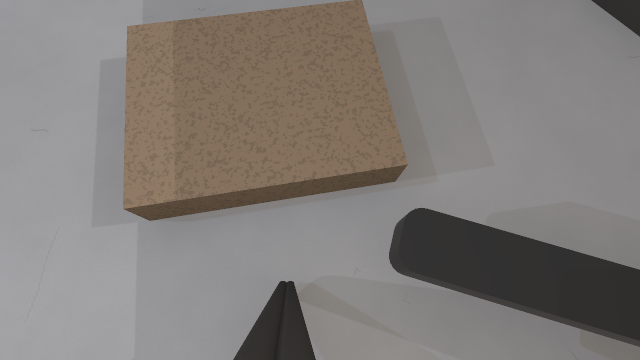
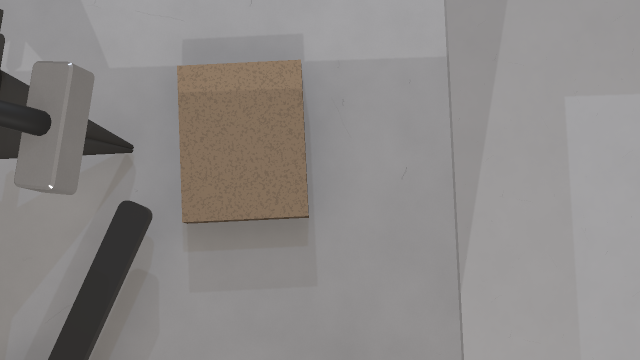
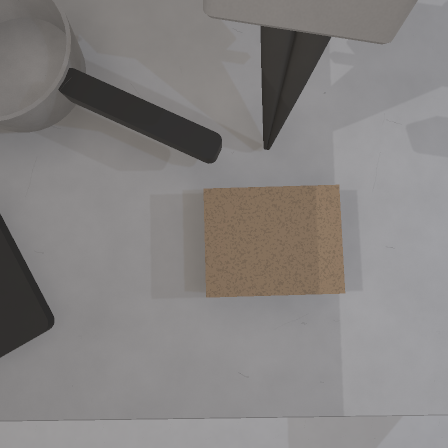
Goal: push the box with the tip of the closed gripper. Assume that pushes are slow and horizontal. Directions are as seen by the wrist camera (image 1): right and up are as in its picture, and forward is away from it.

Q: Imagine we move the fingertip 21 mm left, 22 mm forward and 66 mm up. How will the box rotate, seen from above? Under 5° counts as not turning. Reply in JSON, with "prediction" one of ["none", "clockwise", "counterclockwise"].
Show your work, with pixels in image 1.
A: The push goes from (287, 289) to (246, 132).
In image 1, it goes mostly up.
The center of mass is at (261, 104). Projected to the push's height, it's at (263, 111).
The push's line passes left of the center of mass.
Pushing up, left of the center of mass, turns it clockwise.
Answer: {"prediction": "clockwise"}
